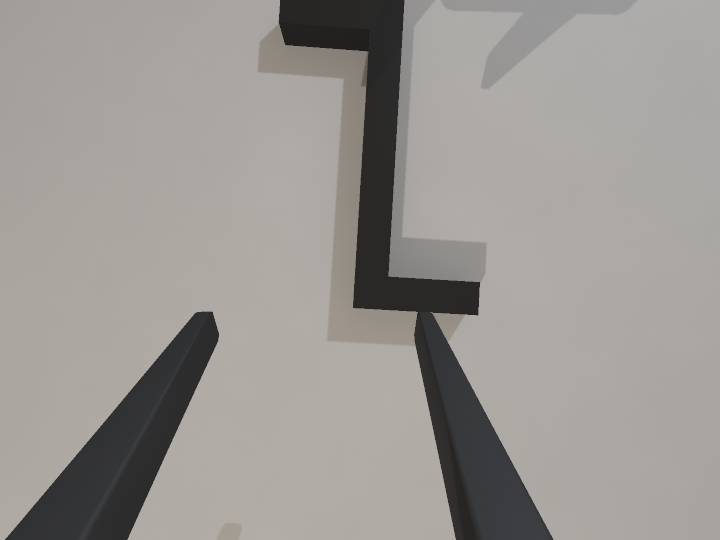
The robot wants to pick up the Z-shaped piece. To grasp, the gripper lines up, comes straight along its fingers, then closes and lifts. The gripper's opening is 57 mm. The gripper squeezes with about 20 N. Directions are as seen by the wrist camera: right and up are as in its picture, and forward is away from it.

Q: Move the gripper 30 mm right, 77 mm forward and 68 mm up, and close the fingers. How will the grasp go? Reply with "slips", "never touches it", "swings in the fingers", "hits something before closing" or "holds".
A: holds
